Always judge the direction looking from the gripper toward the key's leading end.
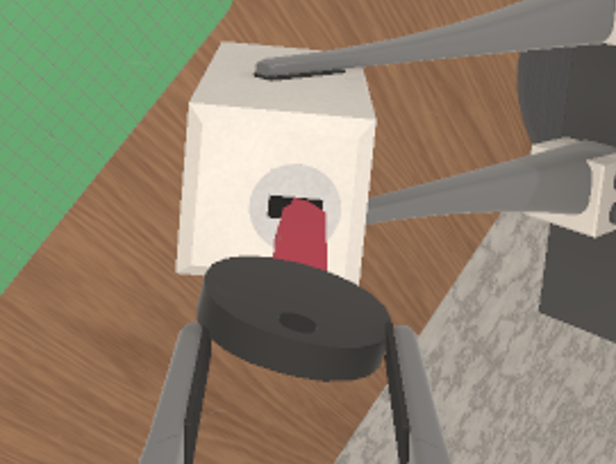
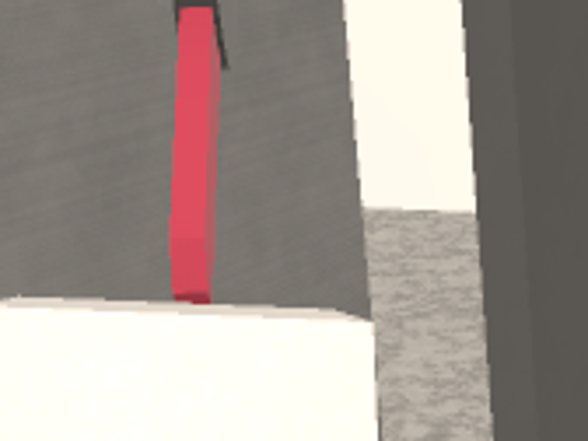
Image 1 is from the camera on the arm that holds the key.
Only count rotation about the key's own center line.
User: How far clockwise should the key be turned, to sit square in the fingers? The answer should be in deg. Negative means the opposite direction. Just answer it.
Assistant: -14

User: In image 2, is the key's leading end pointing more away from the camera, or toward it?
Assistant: toward
